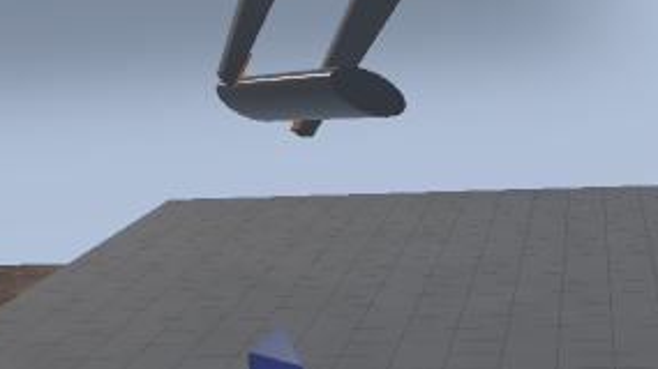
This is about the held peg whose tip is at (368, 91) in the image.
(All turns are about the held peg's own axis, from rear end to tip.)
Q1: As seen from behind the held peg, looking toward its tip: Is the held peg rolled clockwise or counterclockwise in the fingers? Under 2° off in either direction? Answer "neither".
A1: clockwise
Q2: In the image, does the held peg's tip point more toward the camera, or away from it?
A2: toward
